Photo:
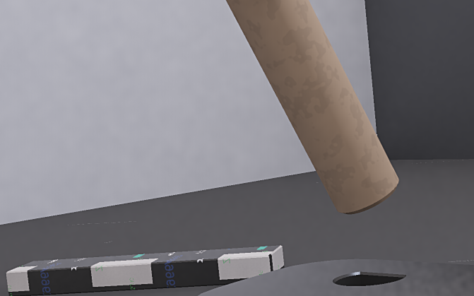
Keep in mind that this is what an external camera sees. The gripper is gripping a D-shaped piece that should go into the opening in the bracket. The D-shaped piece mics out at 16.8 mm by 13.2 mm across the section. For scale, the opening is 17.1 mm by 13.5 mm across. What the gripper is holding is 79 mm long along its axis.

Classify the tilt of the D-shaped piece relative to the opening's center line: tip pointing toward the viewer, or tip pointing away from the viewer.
away
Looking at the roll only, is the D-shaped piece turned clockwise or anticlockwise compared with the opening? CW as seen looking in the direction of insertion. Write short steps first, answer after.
Across its tip, its midline runs from (343, 211) to (395, 185)
Matched to the opening, that would run from (347, 202) to (392, 193)
So it's rolled about 40° anticlockwise
So: anticlockwise
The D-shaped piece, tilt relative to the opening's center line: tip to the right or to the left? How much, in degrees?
right, 21 deg
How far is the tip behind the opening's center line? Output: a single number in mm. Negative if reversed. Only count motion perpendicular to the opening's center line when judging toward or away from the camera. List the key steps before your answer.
Tip at (369, 198), opening at (369, 277)
Gap along the axis ≈ 19.8 mm
Pushed straight in, it lands at (376, 278)
Its miss has a component of 1.1 px toward the viewer
Scale that way ≈ 0.83 px/mm
Offset = 1.1 / 0.83 = 1.3 mm
So: -1.3
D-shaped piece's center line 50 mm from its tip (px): (274, 13)
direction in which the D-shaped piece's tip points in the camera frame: [0.45, 0.85, 0.26]
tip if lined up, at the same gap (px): (362, 198)
